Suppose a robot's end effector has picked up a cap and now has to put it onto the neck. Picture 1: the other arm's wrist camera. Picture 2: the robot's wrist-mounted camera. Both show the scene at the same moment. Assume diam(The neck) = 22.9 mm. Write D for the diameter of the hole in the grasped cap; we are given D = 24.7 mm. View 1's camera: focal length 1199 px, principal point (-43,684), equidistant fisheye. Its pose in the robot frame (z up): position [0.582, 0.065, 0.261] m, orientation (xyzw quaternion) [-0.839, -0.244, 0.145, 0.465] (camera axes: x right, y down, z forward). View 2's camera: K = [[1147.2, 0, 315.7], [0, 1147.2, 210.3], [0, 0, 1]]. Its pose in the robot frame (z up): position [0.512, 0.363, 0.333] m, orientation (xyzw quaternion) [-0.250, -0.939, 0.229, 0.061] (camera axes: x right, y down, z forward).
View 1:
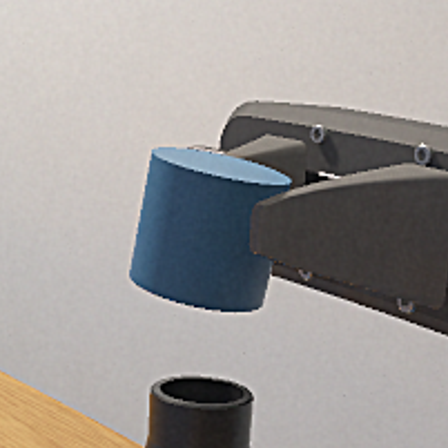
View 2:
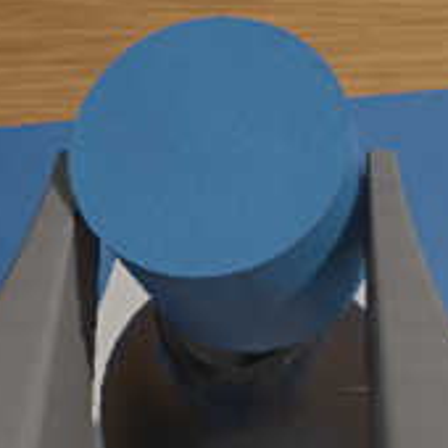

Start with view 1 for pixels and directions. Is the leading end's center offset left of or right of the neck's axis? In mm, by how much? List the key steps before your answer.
Leading end at (196,289), neck at (202,390)
Gap along the axis ≈ 22.0 mm
Pushed straight on, it lands at (190,385)
Its miss has a component of 11.4 px left
Scale that way ≈ 4.53 px/mm
Offset = 11.4 / 4.53 = 2.5 mm
=> 2.5 mm left
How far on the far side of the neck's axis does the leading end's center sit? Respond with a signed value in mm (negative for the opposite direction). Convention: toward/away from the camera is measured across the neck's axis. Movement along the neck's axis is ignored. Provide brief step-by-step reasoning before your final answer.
View 1: leading end at (196,289), neck at (202,390)
View 2: leading end at (256,237), neck at (234,305)
Let g be the gap along the axis, d the offset away from view 1's camera, and s the offset to the right in view 1
s ≈ -2.5 mm
In view 1 it looks 22.0 mm out along the axis: 0.95 g + 0.3 d = 22.0
In view 2 it looks 7.9 mm out along the axis: 0.39 g - 0.7 d - 0.6 s = 7.9
Solving: g = 22.1 mm, d = 3.2 mm
=> +3.2
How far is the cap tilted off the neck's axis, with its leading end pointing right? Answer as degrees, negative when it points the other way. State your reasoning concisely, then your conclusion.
Leading end at (196,289)
20 mm back along its center line: (214,201)
If it were straight, that would be at (200,198)
The difference has a component of 14.2 px right
At about 4.76 px/mm, that's 14.2 / 4.76 = 3.0 mm
Its upper end leans asin(3.0 / 20) = 9° that way, so its leading end points left
=> -9
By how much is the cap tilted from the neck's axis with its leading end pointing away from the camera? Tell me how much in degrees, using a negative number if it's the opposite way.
+3
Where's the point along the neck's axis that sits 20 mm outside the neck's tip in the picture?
(207,302)
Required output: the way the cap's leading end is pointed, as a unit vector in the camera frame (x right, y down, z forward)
[-0.12, 0.80, 0.58]
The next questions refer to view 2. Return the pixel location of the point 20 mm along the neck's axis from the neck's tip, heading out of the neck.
(224,244)
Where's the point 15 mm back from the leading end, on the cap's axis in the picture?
(233,190)
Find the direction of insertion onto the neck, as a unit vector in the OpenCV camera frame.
[0.00, 0.46, 0.89]
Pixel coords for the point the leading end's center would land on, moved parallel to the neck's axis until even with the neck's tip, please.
(263,305)
